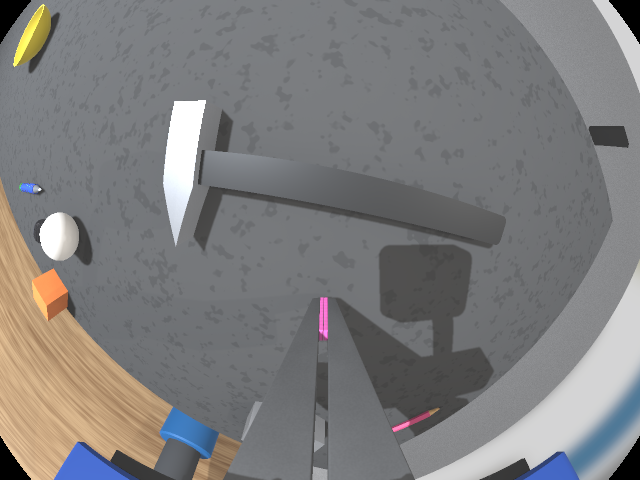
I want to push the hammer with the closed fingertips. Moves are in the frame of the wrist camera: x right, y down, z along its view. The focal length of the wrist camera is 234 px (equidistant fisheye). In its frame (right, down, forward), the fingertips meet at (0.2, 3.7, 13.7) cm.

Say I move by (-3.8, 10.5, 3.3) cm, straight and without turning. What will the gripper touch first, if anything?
Nothing

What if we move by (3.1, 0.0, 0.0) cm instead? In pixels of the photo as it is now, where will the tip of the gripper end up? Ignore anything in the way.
(374, 300)
